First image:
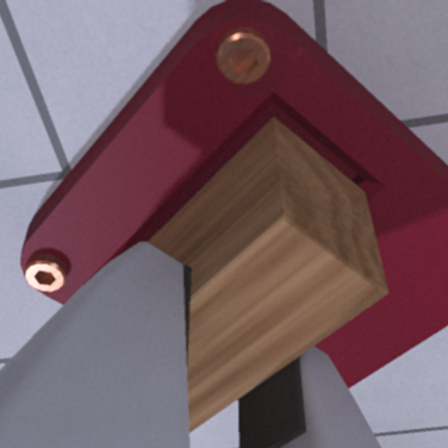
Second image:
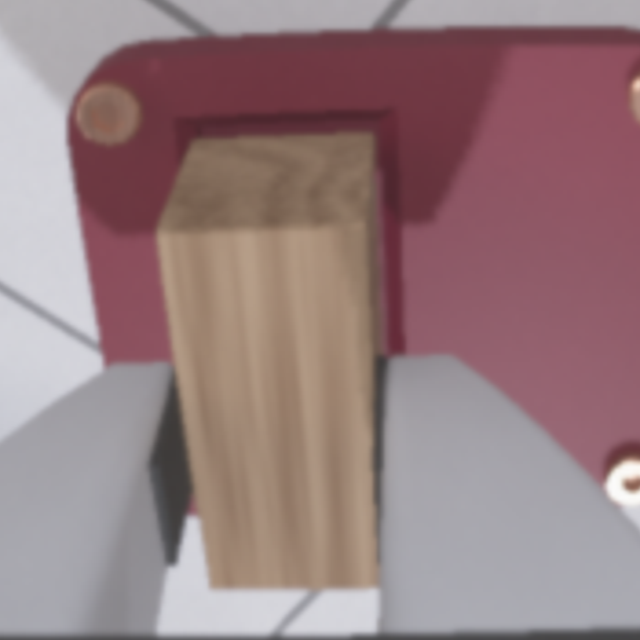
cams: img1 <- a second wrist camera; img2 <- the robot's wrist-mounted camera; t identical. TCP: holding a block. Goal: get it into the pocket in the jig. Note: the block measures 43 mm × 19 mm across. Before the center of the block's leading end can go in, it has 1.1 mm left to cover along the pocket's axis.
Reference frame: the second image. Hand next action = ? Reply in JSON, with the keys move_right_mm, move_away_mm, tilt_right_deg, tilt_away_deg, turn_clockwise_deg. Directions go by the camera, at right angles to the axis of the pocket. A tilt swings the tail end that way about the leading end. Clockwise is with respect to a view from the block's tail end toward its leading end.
{"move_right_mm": 0.2, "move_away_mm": 0.1, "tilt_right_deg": 0, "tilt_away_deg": 0, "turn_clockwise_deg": 0}

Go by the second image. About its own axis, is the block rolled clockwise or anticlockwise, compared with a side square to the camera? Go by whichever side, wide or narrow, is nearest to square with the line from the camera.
Anticlockwise
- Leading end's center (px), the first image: (223, 243)
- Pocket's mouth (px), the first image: (223, 240)
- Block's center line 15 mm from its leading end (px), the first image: (223, 309)
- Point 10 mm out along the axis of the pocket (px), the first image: (224, 282)
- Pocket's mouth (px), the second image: (299, 310)
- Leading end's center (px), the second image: (296, 313)
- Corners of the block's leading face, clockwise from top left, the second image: (193, 139), (373, 132), (388, 467), (232, 470)
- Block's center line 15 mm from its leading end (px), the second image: (285, 386)
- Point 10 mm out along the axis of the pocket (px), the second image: (292, 356)
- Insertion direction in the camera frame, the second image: [0.00, -0.58, 0.82]
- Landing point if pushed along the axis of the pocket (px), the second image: (297, 309)
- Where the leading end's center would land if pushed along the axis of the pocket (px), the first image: (223, 239)

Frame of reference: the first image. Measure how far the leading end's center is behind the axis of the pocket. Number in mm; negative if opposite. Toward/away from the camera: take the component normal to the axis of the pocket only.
-0.2
